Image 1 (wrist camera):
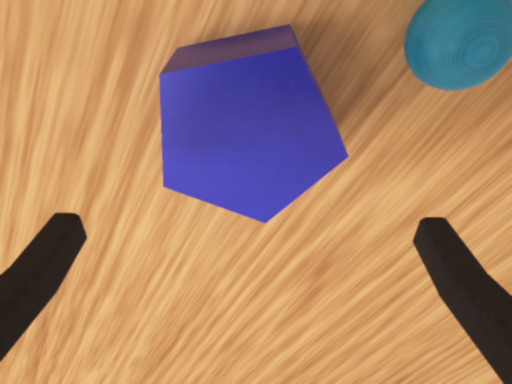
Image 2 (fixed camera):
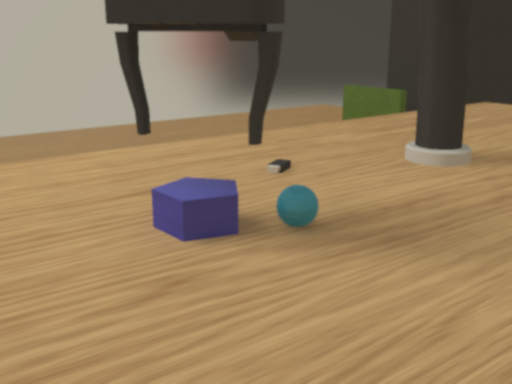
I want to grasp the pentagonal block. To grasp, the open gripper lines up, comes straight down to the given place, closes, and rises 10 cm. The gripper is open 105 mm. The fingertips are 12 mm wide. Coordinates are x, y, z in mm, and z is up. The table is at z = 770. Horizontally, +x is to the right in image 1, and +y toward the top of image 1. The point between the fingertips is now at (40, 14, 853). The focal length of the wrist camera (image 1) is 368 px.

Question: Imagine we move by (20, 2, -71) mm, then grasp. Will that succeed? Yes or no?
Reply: No

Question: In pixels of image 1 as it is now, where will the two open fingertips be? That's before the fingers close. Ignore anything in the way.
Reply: (184, 123) and (407, 126)
